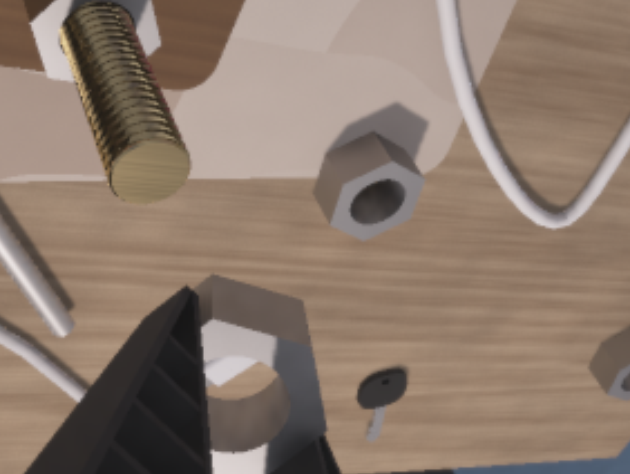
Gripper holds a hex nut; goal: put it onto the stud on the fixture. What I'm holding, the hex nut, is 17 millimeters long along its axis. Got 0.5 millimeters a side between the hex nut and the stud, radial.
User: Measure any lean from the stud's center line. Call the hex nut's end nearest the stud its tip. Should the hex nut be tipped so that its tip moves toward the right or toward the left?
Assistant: Its tip should move toward the left.
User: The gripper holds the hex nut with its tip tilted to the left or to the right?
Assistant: The tip is tilted to the right.
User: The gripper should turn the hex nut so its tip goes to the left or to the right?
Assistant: So the tip goes to the left.
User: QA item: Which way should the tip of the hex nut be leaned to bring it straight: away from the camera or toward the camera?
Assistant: The tip should be leaned 23° toward the camera.
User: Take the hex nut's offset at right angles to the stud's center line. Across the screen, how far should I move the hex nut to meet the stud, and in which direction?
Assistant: 2.1 mm to the left
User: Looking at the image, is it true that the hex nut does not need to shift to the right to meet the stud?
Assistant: Yes
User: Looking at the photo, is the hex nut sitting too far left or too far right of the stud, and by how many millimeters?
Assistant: Too far right, 2.1 mm
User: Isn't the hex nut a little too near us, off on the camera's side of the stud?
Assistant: No
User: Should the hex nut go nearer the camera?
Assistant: Yes
